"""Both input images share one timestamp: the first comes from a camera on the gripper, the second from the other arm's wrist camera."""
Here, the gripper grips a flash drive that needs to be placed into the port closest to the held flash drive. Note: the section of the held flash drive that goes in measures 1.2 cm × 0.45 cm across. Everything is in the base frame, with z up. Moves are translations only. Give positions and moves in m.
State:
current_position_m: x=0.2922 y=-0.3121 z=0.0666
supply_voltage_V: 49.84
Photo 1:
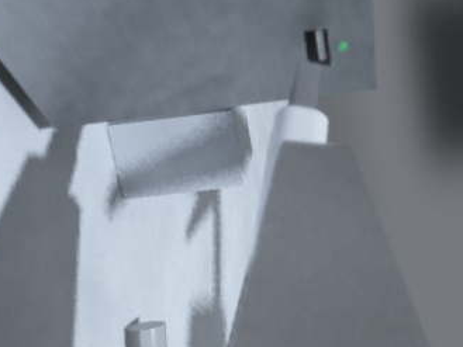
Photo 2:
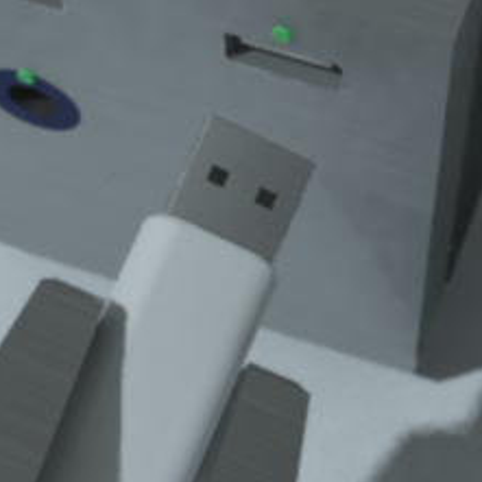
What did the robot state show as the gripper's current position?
x=0.2922 y=-0.3121 z=0.0666
